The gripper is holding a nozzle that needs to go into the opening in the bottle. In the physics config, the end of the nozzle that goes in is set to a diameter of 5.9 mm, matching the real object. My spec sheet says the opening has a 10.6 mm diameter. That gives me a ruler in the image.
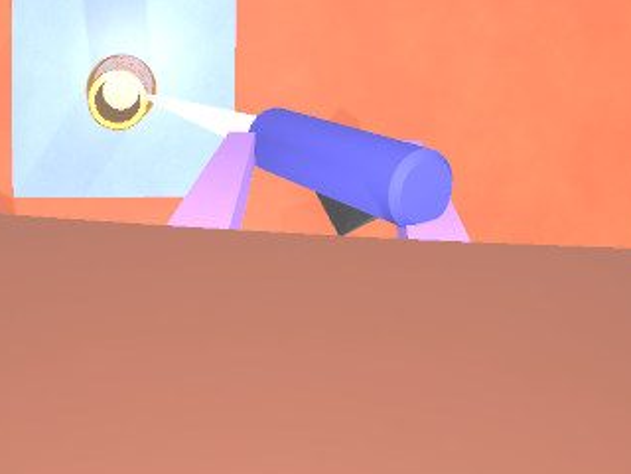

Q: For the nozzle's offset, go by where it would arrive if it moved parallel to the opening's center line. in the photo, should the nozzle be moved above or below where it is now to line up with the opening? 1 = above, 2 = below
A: 2

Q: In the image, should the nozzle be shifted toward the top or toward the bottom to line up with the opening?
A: Toward the bottom

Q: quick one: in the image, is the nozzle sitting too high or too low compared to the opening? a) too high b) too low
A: a

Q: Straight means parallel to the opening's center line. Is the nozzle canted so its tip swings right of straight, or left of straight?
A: Left

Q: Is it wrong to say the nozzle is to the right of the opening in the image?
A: No

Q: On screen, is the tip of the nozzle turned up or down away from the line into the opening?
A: up
